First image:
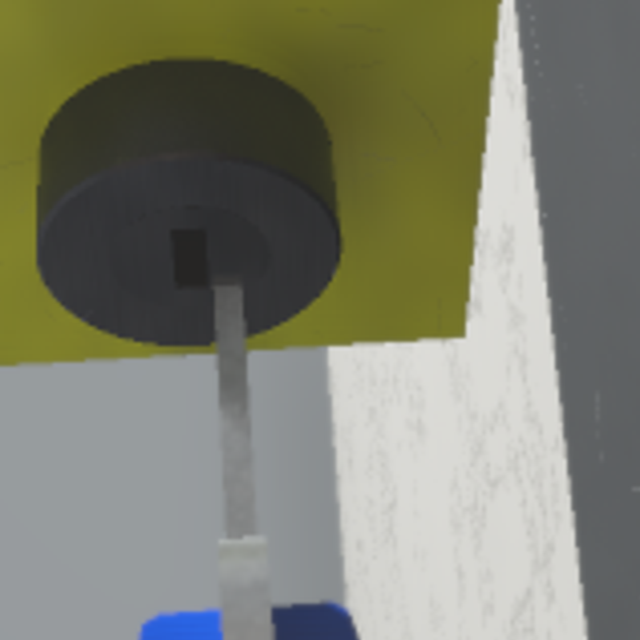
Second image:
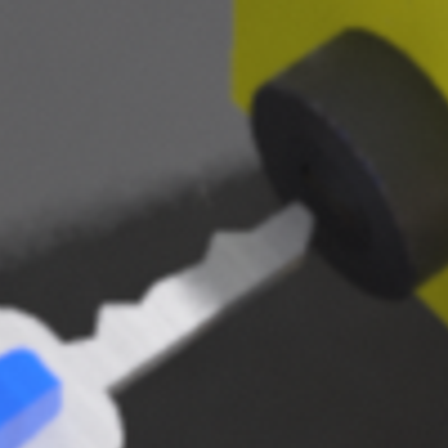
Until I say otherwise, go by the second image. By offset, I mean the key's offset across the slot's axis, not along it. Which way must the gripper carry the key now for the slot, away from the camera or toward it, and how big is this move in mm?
Toward the camera, 3.0 mm.

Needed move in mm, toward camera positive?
3.0 mm
